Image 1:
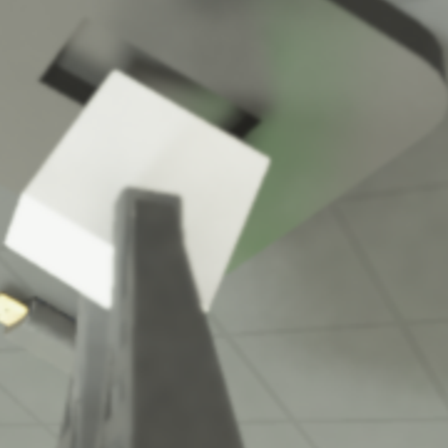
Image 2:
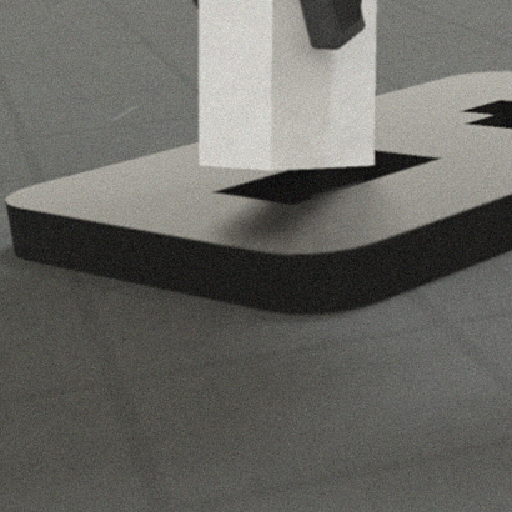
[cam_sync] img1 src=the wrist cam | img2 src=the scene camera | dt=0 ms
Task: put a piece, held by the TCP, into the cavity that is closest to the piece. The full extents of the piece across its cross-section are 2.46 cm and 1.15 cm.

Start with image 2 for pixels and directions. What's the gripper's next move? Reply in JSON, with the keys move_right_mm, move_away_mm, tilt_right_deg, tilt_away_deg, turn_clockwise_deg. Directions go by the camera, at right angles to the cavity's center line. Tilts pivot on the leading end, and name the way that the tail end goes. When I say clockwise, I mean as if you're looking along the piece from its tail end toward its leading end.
{"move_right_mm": 5.3, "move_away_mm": 3.6, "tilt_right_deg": -7, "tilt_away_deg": -9, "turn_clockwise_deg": 12}
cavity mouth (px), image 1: (147, 100)
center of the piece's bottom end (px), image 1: (177, 138)
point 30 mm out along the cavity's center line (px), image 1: (86, 292)
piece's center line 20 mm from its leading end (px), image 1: (116, 247)
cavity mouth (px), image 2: (329, 174)
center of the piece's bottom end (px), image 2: (289, 165)
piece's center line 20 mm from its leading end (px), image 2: (291, 17)
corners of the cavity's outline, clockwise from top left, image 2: (211, 192), (361, 148), (442, 158), (293, 205)
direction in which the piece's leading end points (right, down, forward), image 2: [-0.04, 0.99, 0.15]
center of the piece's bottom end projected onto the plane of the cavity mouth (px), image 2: (291, 184)
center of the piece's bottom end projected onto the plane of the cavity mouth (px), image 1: (181, 125)
